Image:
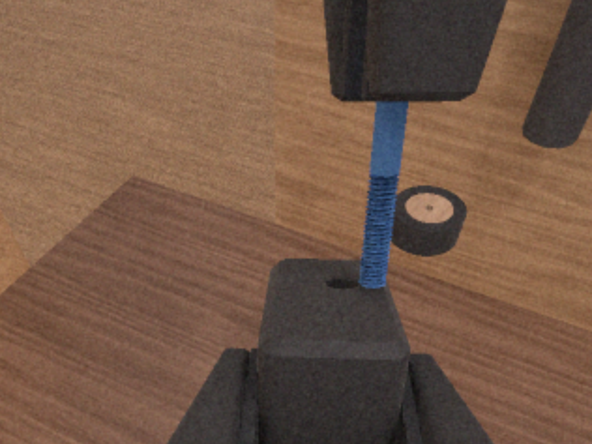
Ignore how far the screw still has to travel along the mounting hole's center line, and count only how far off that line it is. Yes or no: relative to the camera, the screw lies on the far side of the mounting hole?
No

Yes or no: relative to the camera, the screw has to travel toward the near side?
No

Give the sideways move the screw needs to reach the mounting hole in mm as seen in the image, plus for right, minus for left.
-4.5 mm
